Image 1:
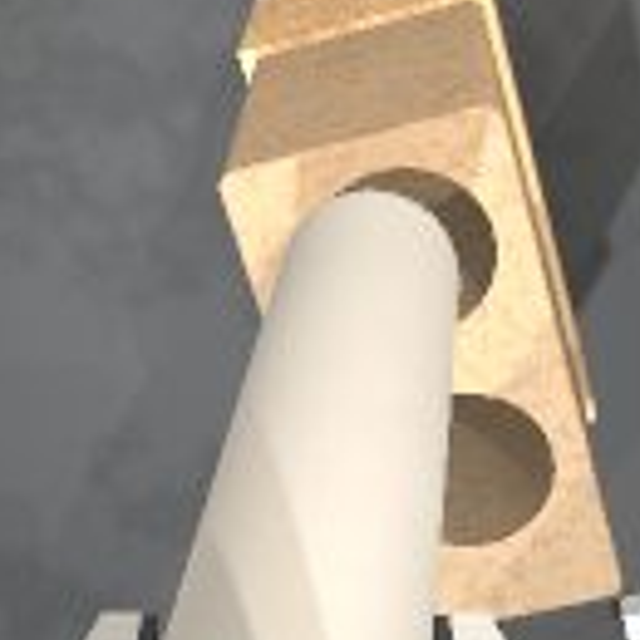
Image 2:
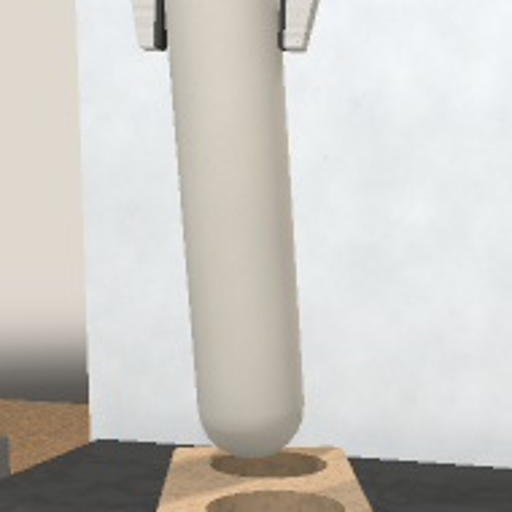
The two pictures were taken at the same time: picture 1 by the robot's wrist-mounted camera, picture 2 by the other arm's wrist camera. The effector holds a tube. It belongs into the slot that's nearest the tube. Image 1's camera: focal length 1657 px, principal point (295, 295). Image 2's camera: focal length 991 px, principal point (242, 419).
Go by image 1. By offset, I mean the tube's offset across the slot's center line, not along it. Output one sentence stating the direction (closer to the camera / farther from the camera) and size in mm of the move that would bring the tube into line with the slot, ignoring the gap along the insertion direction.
Move it 2 mm farther from the camera.
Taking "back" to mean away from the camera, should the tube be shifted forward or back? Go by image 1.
back
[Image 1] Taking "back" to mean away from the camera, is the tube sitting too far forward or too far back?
too far forward
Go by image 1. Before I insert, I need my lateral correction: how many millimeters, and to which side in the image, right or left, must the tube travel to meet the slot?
4 mm, right
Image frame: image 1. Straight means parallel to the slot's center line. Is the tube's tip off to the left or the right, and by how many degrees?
The right, 4°
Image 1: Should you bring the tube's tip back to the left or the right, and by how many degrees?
The left, 4°
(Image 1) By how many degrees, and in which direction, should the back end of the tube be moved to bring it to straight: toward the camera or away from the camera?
2°, toward the camera
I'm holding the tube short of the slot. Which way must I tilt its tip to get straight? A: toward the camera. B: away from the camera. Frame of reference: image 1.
B
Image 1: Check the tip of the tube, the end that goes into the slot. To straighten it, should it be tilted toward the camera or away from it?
Away from it
